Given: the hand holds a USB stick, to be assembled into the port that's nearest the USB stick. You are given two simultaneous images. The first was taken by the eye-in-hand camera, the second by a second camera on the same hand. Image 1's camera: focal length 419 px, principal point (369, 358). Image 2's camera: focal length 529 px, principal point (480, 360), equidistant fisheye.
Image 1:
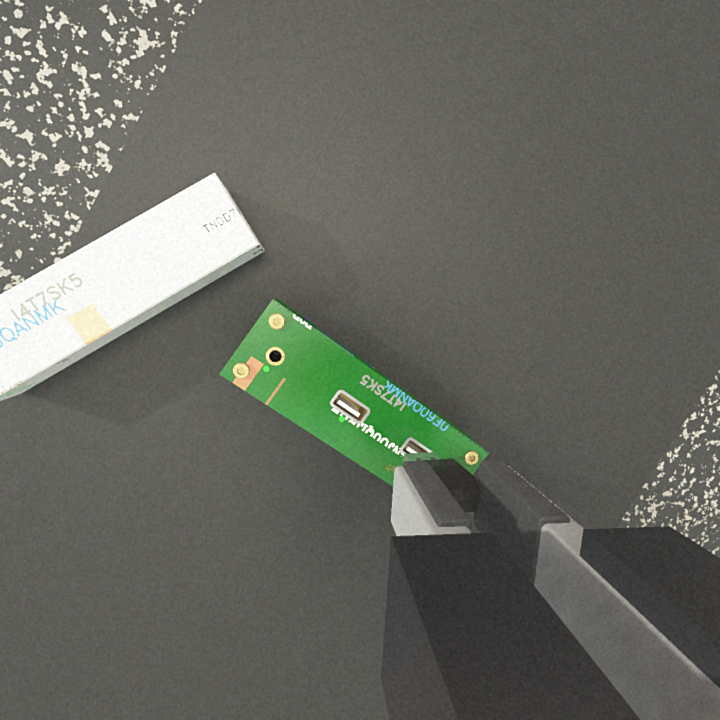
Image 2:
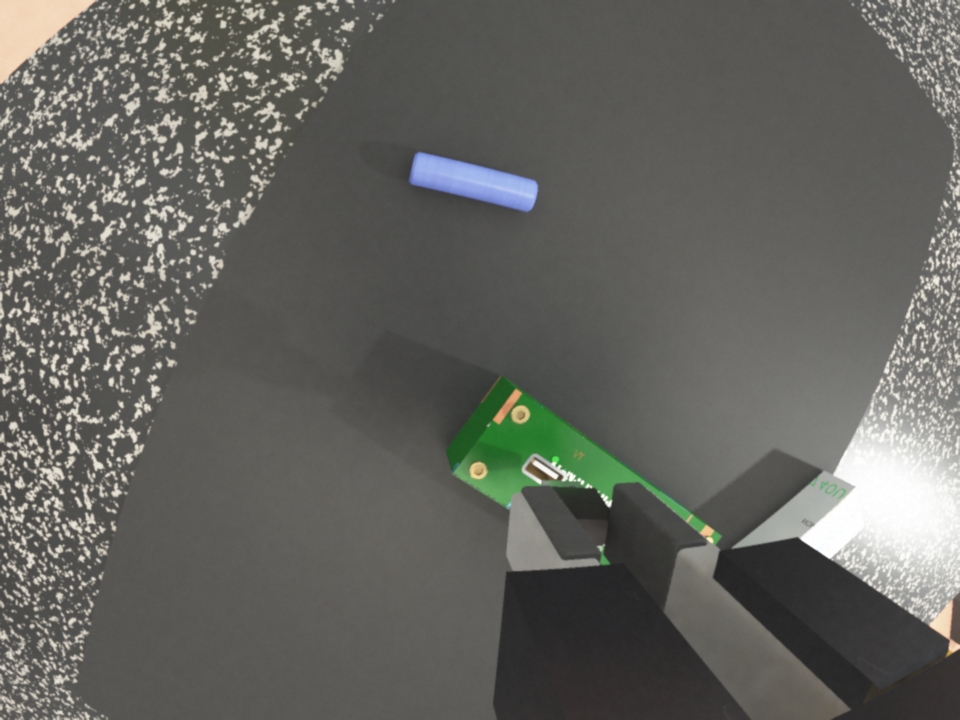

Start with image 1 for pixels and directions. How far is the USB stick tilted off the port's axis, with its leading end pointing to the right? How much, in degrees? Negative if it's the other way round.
-7
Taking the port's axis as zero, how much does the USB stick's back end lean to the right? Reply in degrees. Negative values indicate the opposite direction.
7
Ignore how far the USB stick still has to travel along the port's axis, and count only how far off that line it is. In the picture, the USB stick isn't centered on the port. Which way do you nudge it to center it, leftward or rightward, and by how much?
Rightward, 2.5 mm
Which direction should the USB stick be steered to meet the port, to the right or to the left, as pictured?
It should be steered to the right.
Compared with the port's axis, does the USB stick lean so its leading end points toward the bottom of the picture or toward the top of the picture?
up
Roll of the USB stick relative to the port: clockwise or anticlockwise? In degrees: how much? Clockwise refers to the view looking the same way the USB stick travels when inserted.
anticlockwise, 33°
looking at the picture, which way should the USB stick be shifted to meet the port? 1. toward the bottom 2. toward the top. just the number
1
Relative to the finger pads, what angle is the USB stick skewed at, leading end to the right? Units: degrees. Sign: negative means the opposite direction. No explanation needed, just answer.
-7
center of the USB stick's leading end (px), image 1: (418, 458)
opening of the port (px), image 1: (418, 453)
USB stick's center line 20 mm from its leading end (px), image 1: (442, 483)
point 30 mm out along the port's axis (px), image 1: (444, 488)
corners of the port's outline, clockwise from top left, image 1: (410, 439), (435, 456), (427, 467), (401, 450)
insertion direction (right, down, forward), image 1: [-0.16, -0.15, 0.98]
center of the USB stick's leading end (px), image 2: (559, 487)
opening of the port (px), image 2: (544, 473)
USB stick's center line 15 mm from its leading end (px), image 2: (569, 506)
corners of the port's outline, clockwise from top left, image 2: (534, 456), (564, 476), (554, 489), (524, 469)
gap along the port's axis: 8.5 mm
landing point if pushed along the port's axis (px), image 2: (552, 477)
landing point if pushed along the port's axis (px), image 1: (412, 449)
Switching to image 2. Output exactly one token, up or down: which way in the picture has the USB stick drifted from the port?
down
